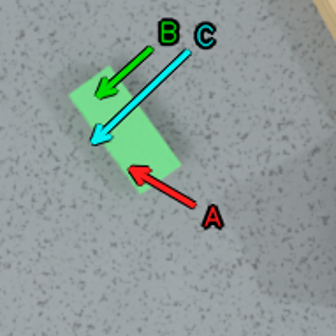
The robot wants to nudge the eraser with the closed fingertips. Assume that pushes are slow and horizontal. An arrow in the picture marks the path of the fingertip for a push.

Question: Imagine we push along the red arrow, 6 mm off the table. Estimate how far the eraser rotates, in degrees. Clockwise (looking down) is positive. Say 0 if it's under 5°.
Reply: 25
